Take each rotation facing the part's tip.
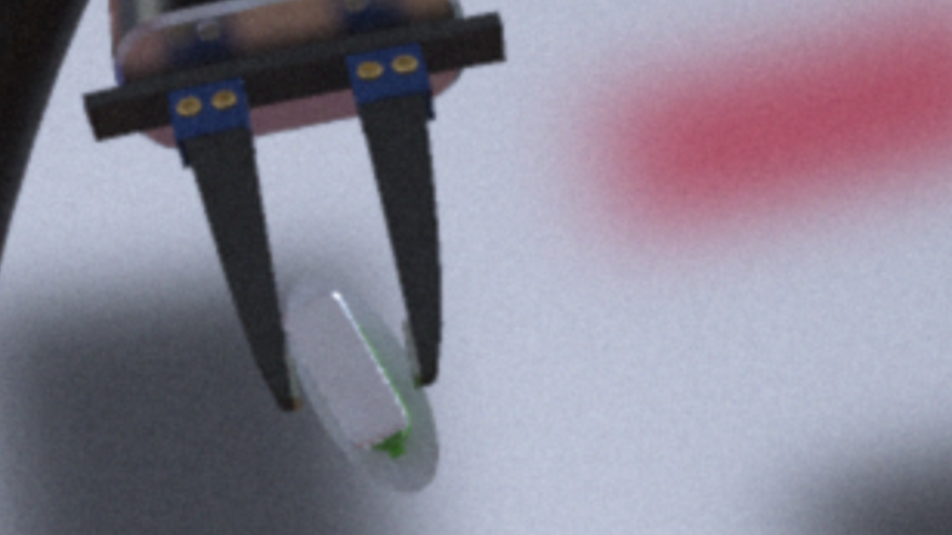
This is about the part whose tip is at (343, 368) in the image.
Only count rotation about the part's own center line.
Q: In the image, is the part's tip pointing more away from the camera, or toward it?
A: toward
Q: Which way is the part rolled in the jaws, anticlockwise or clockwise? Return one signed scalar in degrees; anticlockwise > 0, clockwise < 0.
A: 18.7
